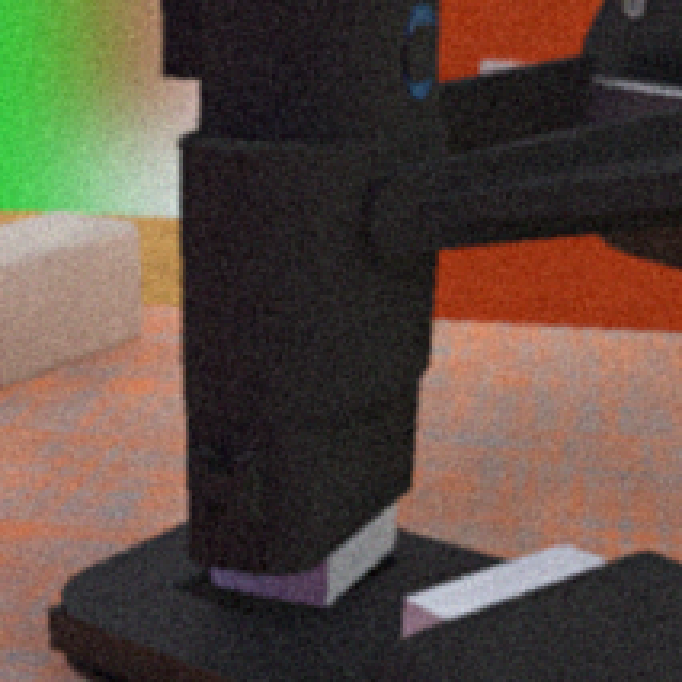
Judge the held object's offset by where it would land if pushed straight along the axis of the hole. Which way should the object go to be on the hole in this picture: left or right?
left

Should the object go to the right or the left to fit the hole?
It should go to the left.

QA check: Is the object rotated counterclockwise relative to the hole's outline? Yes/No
Yes

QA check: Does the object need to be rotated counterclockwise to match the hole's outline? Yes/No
No

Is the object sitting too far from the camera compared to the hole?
No

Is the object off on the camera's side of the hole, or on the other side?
the camera's side

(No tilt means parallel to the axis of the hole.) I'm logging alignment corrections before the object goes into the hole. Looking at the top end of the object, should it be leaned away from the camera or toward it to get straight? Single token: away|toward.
toward

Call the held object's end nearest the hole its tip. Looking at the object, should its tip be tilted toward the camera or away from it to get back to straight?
away

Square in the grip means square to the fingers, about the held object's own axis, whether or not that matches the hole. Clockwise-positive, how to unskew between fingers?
+31°
